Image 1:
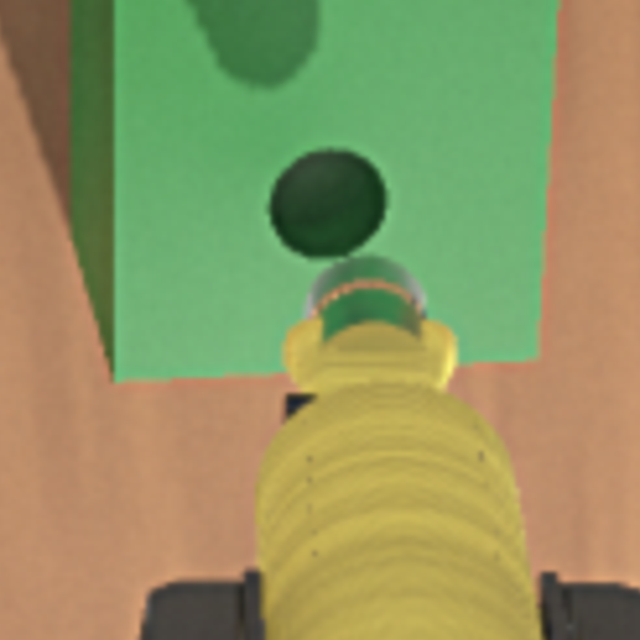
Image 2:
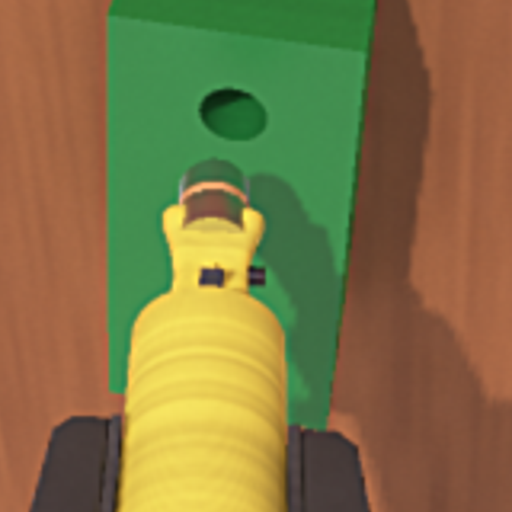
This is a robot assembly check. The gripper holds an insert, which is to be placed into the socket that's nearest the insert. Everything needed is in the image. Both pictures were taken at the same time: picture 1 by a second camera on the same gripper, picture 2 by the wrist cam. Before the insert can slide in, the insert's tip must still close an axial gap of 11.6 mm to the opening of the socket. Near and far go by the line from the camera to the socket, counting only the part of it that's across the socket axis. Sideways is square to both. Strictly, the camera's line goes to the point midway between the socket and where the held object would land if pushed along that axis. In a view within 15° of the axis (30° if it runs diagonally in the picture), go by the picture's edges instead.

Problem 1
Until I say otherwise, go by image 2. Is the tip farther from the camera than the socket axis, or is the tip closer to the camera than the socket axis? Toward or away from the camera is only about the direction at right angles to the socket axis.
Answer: Closer
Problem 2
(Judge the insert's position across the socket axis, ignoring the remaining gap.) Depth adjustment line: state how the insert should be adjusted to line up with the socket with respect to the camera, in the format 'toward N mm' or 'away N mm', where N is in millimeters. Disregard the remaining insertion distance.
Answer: away 1.4 mm
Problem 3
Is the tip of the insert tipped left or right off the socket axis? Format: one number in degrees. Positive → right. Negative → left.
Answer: -8
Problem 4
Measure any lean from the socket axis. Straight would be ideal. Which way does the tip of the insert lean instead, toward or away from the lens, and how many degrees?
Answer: Away from the lens, 5°
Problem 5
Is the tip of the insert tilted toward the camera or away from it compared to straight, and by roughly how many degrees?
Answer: Away from the camera, 5°
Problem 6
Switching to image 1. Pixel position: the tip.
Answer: (364, 302)
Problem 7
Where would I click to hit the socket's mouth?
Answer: (328, 204)
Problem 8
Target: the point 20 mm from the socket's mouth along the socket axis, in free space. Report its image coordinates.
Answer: (394, 341)
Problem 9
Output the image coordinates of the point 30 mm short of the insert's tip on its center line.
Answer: (394, 585)
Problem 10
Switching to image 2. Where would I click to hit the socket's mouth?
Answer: (233, 115)
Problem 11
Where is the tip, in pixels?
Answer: (214, 183)
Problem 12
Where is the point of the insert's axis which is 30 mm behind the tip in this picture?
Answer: (205, 420)
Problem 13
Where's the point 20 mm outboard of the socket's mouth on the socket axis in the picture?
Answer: (199, 254)
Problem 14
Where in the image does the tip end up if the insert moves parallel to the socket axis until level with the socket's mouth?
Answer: (233, 105)
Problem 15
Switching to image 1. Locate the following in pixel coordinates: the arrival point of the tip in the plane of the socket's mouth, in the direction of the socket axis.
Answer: (327, 225)
